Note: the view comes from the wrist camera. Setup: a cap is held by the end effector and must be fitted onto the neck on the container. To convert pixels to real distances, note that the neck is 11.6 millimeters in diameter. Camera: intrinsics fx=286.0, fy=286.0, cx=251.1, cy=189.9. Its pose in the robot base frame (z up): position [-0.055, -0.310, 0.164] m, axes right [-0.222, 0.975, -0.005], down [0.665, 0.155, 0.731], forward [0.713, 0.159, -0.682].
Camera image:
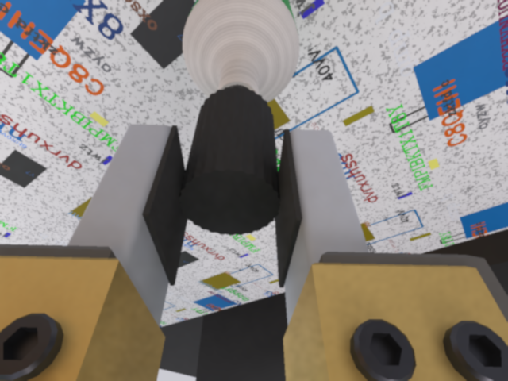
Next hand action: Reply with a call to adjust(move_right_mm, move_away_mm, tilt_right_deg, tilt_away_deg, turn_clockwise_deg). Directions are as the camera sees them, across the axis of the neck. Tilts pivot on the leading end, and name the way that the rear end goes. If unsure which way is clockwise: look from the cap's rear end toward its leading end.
adjust(0.0, 0.0, 0, 0, 0)

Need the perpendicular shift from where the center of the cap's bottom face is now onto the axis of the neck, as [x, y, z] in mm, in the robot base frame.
[0.0, 0.0, 0.0]

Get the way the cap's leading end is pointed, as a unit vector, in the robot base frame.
[0.00, 0.00, -1.00]

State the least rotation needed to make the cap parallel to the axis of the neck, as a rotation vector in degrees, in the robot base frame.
[0, 0, 0]

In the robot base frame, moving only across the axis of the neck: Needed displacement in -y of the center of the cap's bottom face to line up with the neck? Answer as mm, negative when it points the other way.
0.0

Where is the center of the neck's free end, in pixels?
(237, 101)

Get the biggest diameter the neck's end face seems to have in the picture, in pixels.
42 px

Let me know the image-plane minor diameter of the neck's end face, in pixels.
38 px

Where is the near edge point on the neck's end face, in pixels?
(239, 80)

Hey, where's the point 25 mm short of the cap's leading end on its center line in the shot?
(230, 195)

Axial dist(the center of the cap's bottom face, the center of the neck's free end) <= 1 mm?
no

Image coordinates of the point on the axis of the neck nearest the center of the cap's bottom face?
(236, 121)

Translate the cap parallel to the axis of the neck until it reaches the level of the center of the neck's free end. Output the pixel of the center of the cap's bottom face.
(237, 101)
